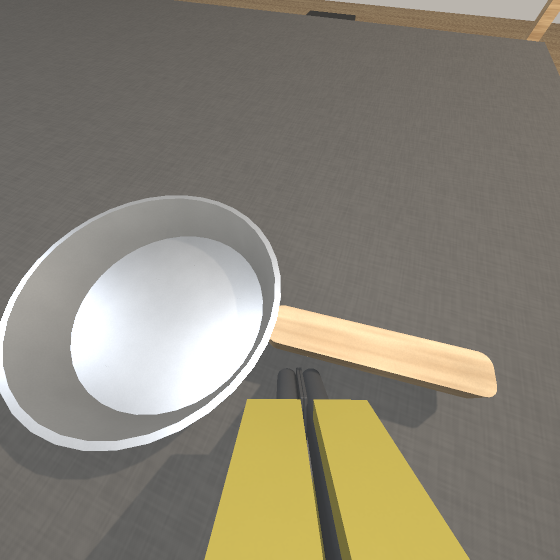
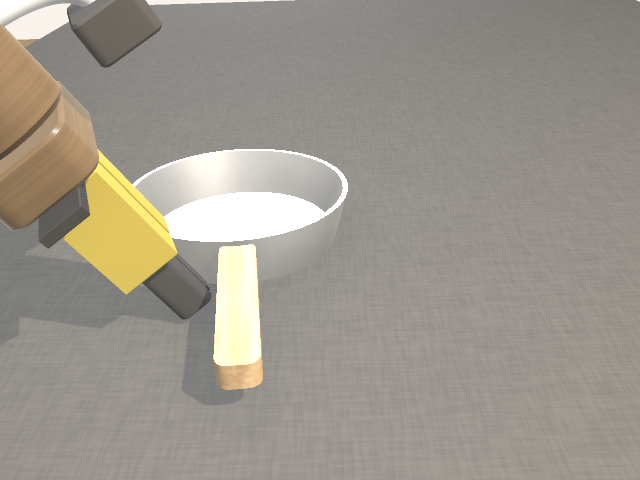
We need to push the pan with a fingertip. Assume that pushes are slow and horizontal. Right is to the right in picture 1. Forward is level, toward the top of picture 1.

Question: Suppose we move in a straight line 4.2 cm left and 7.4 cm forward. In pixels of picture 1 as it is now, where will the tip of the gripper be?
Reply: (236, 276)

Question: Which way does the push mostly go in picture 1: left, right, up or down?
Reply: up

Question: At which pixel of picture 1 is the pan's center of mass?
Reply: (177, 307)

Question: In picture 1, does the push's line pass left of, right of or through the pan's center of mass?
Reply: Right of it

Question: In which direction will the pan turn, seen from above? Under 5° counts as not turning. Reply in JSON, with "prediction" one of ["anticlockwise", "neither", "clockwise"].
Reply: {"prediction": "anticlockwise"}

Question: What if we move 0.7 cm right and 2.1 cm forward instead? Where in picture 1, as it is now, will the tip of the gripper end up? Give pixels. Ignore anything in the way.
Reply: (308, 349)

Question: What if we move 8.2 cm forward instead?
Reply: (294, 266)

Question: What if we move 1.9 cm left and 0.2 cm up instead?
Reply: (265, 386)

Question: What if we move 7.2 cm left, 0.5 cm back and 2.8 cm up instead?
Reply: (147, 393)
